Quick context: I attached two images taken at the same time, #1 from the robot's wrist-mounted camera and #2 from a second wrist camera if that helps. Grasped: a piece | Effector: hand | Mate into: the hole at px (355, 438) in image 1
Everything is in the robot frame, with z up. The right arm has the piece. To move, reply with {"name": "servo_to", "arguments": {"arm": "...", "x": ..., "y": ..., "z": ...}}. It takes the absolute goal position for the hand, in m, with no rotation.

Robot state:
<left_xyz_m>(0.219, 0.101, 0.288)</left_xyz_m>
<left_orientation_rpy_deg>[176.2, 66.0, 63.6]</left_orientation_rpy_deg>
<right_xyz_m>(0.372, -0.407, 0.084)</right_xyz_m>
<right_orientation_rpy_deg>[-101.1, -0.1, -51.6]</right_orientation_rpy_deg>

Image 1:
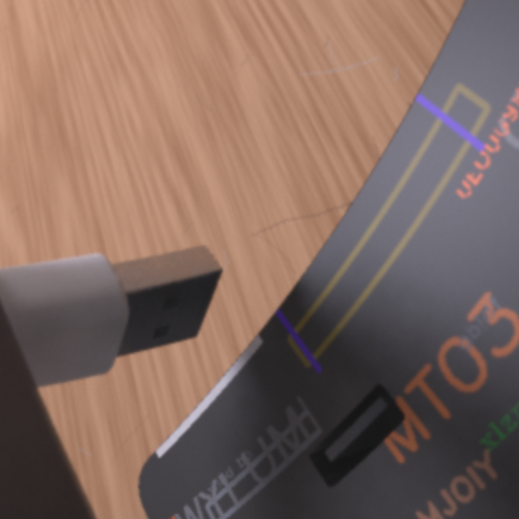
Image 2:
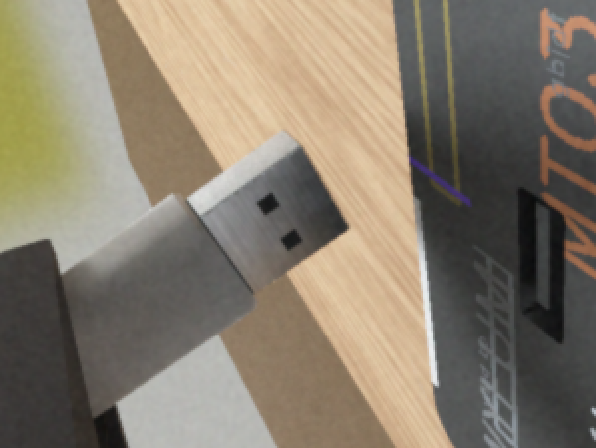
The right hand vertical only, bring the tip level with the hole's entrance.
{"name": "servo_to", "arguments": {"arm": "right", "x": 0.372, "y": -0.407, "z": 0.077}}
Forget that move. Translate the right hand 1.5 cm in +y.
{"name": "servo_to", "arguments": {"arm": "right", "x": 0.372, "y": -0.392, "z": 0.084}}
